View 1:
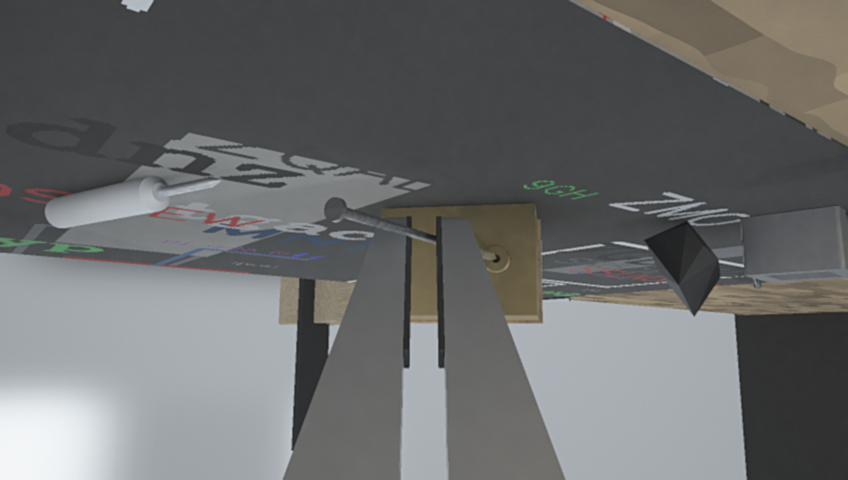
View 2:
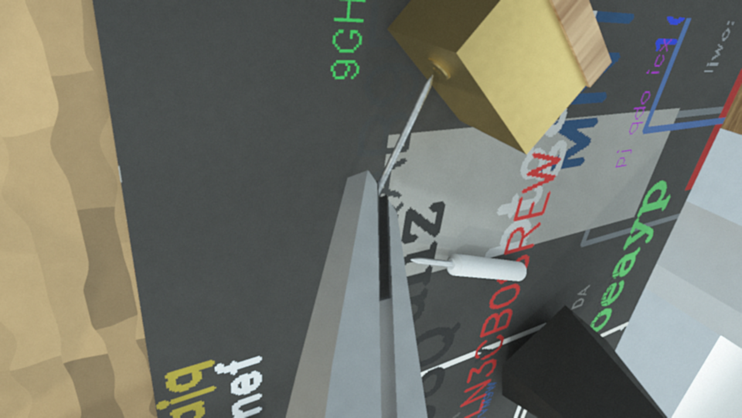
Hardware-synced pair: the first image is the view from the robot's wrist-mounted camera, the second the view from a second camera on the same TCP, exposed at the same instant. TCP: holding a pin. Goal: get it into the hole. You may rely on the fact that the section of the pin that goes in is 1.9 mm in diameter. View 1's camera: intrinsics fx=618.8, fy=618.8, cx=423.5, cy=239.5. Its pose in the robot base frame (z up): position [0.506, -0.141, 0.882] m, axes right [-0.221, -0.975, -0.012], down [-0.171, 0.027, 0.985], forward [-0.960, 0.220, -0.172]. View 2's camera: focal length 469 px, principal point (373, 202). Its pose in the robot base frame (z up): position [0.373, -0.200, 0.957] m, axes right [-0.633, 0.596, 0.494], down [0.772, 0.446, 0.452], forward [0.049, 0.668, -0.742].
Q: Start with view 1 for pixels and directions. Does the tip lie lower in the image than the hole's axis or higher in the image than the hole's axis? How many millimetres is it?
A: 0.0 mm

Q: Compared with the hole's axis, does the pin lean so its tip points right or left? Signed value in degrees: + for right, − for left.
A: 19
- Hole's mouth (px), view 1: (495, 258)
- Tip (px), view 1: (495, 257)
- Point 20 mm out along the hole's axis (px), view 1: (488, 246)
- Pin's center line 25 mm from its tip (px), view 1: (451, 244)
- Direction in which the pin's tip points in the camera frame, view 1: [0.51, 0.15, 0.85]
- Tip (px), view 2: (432, 74)
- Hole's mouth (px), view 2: (436, 70)
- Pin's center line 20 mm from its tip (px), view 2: (399, 143)
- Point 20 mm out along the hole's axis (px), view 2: (387, 129)
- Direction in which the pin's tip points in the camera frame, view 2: [0.42, -0.87, -0.24]
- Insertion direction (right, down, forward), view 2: [0.64, -0.76, -0.04]
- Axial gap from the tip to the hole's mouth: 1.5 mm
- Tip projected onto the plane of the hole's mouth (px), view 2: (436, 70)
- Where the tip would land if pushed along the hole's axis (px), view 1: (496, 258)
